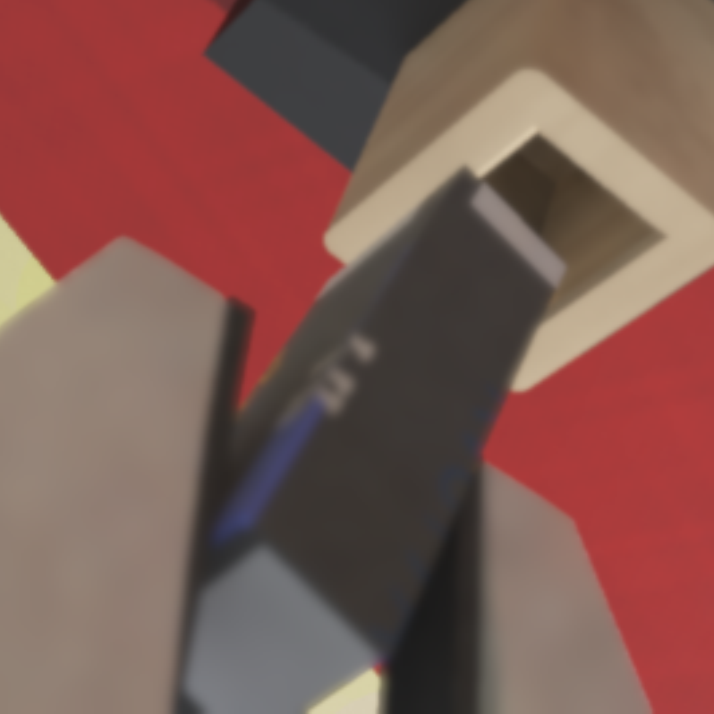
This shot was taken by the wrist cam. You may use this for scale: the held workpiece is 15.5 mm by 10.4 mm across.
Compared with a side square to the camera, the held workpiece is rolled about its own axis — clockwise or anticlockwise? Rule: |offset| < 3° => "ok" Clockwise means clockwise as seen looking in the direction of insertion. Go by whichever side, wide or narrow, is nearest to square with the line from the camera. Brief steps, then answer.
Across its tip, its midline runs from (396, 221) to (495, 320)
Square to the camera, that would run from (385, 235) to (507, 307)
So it's rolled about 17° clockwise
Final answer: Clockwise

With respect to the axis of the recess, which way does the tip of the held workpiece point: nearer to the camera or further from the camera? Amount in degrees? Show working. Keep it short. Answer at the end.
If it were straight, the held workpiece would be seen about 44° from end-on
It's seen about 33° from end-on
Its tail end leans 44 - 33 = 11° nearer to the camera, so its tip points further from the camera
Final answer: Further, 11°

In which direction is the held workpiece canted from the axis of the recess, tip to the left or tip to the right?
Right

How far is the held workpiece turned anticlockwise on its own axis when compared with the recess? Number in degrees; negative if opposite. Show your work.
Across its tip, its midline runs from (396, 221) to (495, 320)
Matched to the recess, that would run from (396, 222) to (495, 319)
So it's rolled about 1° clockwise
Final answer: -1

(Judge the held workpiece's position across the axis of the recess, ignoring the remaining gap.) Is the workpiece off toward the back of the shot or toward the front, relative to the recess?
Toward the front

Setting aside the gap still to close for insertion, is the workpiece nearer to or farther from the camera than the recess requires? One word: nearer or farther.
nearer

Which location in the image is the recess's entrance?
(522, 241)

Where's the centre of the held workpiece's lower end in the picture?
(446, 271)

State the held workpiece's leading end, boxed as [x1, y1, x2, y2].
[331, 161, 567, 373]

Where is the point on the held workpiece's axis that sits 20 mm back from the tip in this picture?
(358, 421)

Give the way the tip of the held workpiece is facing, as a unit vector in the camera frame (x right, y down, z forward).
[0.28, -0.37, 0.88]

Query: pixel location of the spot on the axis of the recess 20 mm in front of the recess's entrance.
(464, 429)

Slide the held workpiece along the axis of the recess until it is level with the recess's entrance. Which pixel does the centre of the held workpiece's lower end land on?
(471, 200)
